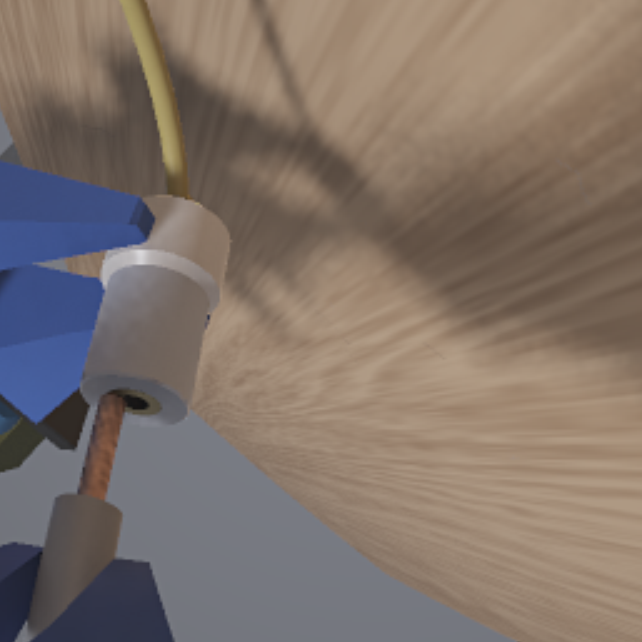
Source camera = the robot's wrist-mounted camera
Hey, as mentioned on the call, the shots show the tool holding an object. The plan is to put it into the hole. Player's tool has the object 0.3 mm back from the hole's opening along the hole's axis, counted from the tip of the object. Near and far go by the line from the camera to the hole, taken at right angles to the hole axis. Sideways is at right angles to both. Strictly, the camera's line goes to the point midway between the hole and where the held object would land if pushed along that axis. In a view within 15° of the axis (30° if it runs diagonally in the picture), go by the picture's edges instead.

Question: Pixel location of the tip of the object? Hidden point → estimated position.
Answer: [113, 398]
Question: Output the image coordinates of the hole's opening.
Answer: [133, 402]
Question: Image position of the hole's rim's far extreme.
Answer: [132, 408]
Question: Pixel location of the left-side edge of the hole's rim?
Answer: [118, 398]
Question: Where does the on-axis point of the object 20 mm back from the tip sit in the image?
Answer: [85, 522]
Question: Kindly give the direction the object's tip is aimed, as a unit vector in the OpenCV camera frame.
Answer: [0.01, -0.72, 0.69]
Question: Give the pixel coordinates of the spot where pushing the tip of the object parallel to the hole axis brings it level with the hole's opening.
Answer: [114, 396]
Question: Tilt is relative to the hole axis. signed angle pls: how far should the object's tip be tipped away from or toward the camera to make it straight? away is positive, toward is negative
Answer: -5°
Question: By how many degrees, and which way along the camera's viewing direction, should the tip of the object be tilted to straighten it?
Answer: 5° toward the camera
